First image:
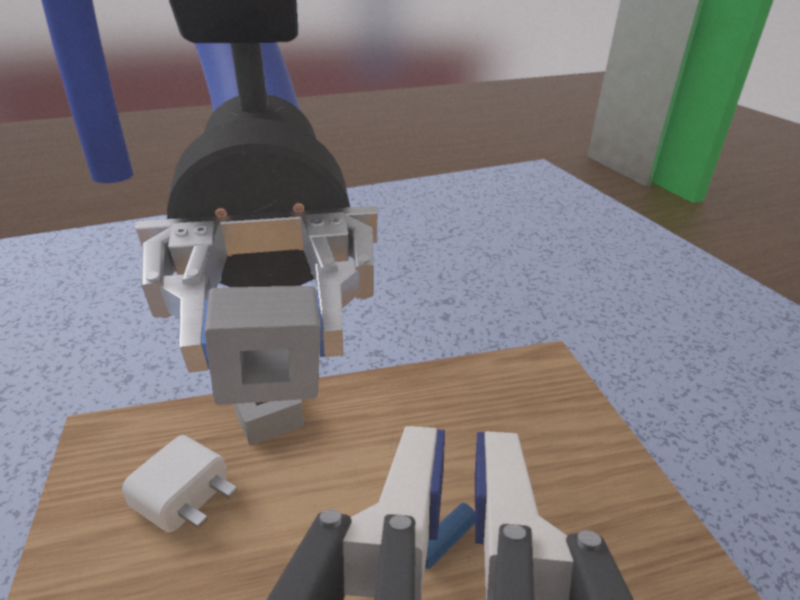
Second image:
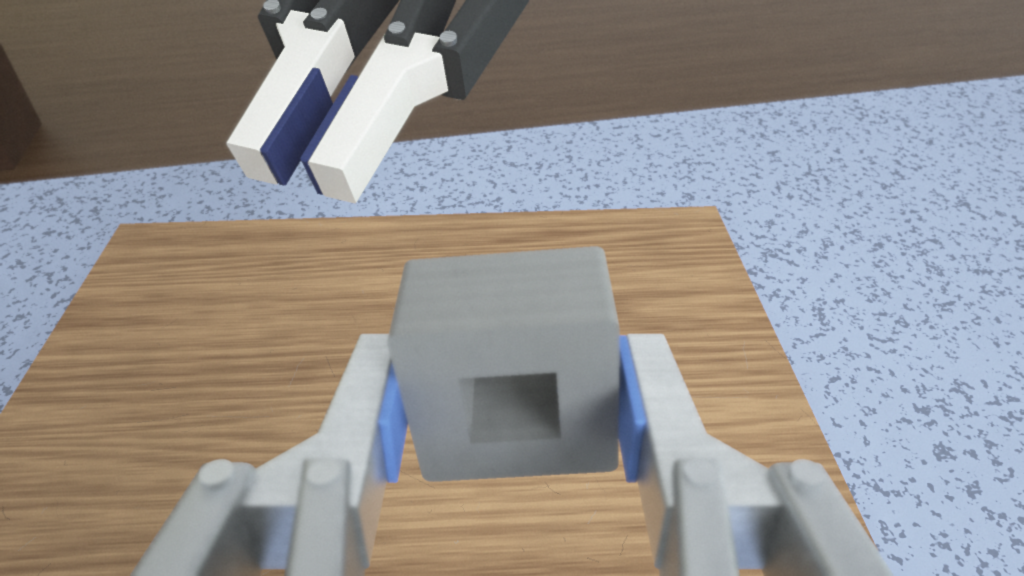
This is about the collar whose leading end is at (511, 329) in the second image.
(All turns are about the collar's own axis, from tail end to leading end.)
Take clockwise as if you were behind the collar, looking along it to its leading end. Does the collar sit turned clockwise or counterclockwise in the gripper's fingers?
Counterclockwise
